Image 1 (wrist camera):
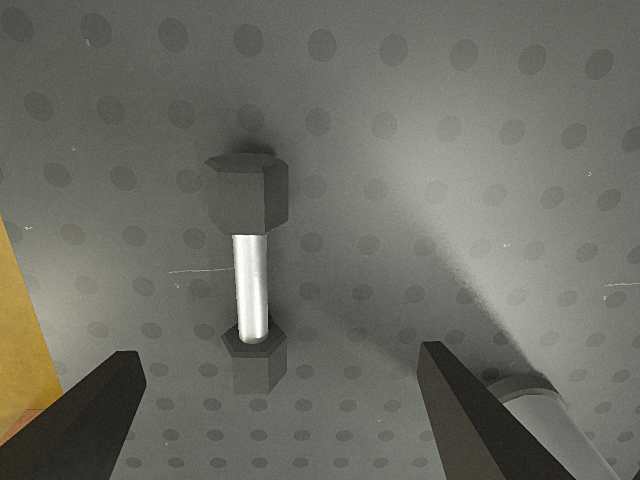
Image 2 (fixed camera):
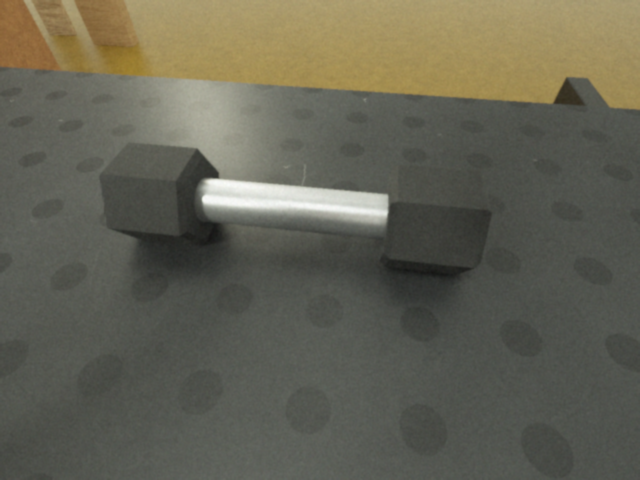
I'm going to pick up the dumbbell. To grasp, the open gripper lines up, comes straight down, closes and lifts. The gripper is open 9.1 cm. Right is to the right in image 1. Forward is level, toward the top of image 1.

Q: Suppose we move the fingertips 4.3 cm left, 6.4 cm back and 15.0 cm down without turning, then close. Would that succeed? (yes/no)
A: yes

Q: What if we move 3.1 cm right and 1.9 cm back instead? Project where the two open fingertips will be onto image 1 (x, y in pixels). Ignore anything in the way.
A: (243, 405) and (497, 395)

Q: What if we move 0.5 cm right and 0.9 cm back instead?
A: (162, 386) and (429, 377)
